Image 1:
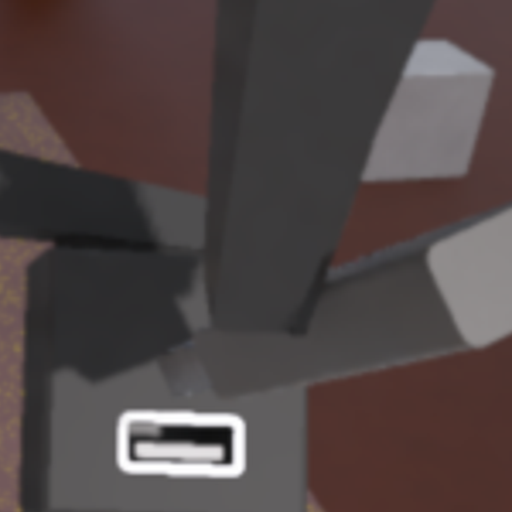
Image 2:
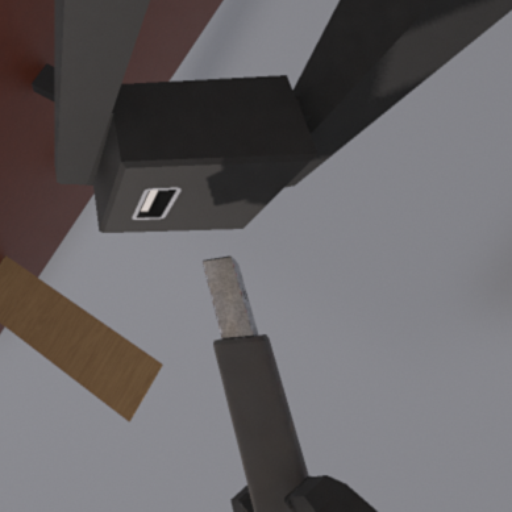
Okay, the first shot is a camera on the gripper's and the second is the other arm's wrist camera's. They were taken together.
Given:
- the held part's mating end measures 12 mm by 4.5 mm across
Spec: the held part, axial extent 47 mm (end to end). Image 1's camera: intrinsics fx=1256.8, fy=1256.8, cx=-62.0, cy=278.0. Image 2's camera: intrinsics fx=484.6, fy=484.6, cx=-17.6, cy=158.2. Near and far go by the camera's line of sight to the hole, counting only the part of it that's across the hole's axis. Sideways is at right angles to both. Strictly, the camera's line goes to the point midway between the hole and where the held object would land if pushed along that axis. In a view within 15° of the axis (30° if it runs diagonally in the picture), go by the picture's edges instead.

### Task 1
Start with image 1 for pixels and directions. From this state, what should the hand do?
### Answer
Tilt the held part's tail end 3.3° down in the image and 9.1° toward the camera, pivoting on its leading end. Roll it 26.2° clockwise, as seen from its tail end. Shift the held part 8.9 mm down in the image and 1.1 mm toward the camera. Then push it straight in.
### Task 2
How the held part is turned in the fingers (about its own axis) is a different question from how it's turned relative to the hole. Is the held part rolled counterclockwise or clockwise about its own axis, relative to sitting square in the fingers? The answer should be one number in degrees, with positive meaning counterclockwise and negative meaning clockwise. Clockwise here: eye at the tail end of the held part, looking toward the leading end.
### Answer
24.9
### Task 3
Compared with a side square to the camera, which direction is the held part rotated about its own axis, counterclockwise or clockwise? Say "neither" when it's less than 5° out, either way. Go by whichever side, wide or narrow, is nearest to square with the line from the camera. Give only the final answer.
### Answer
counterclockwise
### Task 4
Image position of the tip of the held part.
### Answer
(212, 355)
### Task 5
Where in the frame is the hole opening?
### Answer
(181, 443)
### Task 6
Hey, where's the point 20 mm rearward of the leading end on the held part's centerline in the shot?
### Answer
(316, 323)
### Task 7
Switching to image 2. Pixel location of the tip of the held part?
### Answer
(220, 261)
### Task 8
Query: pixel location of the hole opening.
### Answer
(155, 204)
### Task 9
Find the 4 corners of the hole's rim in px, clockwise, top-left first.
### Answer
(148, 190), (177, 189), (160, 217), (135, 218)
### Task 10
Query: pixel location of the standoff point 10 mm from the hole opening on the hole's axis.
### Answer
(165, 258)
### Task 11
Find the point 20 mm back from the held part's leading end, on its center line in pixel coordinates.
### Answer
(256, 392)
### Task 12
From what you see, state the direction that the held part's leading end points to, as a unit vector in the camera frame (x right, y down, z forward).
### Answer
[-0.09, -0.93, 0.37]
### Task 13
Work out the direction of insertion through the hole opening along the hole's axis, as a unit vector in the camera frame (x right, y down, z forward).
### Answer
[0.00, -0.87, 0.50]
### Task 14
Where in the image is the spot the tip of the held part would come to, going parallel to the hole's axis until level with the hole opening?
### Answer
(206, 202)
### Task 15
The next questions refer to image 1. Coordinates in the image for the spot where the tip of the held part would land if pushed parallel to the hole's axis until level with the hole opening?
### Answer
(181, 361)
